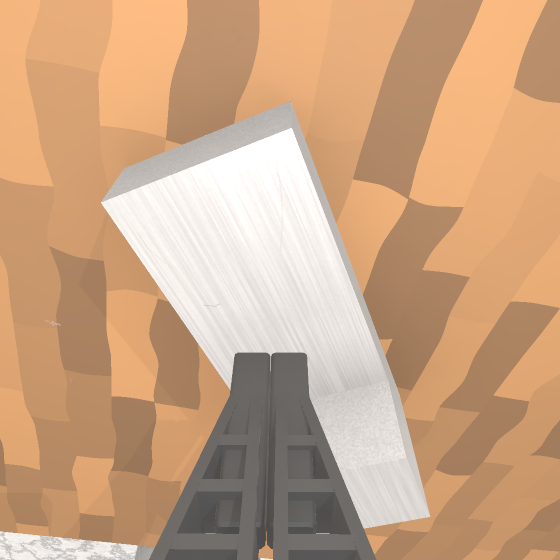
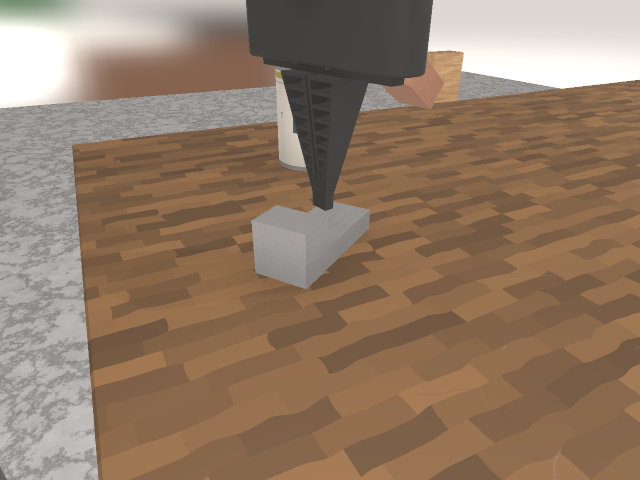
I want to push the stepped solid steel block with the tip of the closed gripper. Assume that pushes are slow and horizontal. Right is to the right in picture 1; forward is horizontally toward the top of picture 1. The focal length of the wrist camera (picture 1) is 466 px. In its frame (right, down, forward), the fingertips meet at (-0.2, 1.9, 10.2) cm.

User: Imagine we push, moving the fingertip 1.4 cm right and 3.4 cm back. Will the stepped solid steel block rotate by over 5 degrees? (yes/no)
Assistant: no

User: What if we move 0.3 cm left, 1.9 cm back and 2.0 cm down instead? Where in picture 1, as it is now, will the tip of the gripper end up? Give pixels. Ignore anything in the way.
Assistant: (263, 359)
